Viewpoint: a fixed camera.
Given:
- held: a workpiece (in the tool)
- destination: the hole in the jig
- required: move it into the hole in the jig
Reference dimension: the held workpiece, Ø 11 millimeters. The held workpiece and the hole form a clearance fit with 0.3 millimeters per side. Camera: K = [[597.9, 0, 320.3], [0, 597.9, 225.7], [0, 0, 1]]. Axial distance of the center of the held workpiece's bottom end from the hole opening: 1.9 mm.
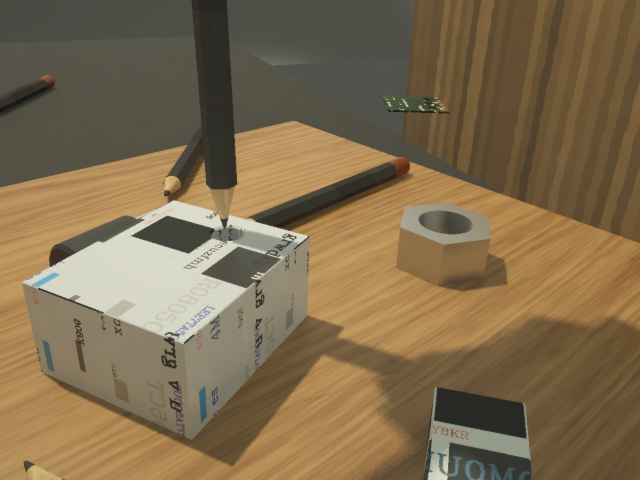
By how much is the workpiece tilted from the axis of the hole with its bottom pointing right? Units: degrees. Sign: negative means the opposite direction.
1
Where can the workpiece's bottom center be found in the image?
x=224, y=227
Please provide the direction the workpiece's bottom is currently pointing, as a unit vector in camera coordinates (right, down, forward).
[0.00, 0.91, 0.41]
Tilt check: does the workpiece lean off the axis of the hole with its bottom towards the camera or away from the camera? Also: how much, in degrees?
towards, 2°
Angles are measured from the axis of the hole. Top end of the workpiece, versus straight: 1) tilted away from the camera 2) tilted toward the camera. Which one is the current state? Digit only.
1
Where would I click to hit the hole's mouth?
x=227, y=232
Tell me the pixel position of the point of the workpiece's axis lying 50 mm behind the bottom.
x=215, y=89
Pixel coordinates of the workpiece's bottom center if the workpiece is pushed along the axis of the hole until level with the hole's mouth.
x=224, y=232
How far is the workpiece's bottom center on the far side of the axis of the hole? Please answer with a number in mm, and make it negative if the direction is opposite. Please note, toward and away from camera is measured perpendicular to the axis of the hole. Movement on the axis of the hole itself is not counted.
1
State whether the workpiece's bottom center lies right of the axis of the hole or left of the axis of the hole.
left
